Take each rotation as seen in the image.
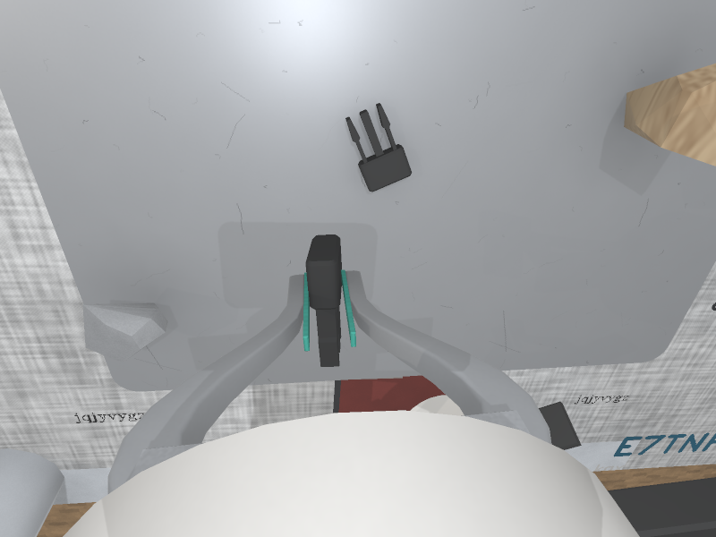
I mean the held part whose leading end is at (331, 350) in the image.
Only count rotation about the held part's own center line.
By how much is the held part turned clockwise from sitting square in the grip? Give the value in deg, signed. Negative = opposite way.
+5.8

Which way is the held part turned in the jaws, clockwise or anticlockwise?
Clockwise

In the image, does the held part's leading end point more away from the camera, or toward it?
Away
